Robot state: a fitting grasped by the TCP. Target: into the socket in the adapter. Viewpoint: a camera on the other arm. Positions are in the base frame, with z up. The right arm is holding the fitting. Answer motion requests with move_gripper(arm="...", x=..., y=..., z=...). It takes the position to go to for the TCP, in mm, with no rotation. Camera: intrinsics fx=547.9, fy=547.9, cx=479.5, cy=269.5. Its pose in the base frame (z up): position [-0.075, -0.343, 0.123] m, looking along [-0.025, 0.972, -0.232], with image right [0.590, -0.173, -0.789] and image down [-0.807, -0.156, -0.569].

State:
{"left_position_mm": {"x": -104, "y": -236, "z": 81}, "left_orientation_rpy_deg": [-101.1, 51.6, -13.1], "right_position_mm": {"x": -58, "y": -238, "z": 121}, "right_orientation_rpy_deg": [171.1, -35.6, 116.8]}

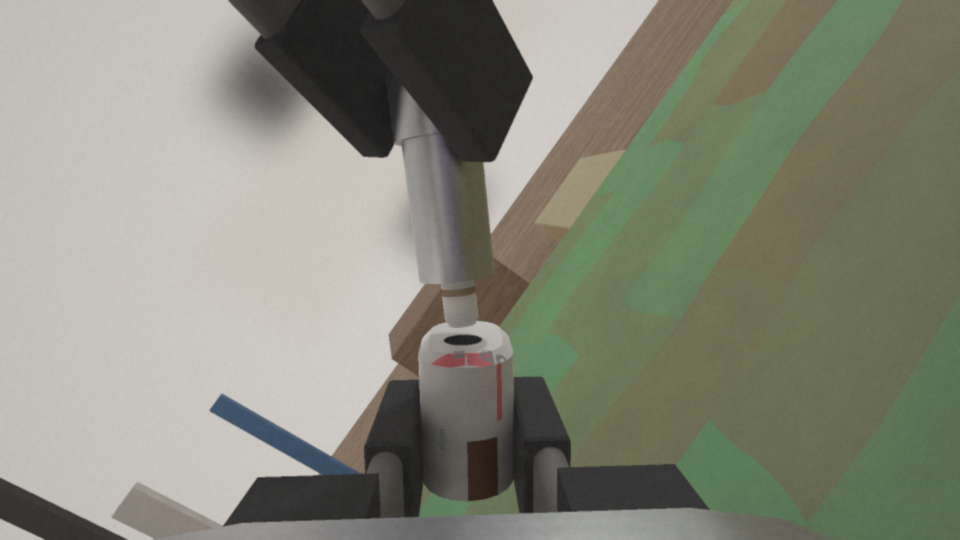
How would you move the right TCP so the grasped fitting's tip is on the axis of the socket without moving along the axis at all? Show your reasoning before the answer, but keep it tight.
Now at {"x": -58, "y": -238, "z": 121}
Move by {"x": 0, "y": -2, "z": 0}
x: -58 + 0 = -58
y: -238 - 2 = -240
z: 121 + 0 = 121
Answer: move_gripper(arm="right", x=-58, y=-240, z=121)
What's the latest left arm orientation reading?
[-101.1, 51.6, -13.1]
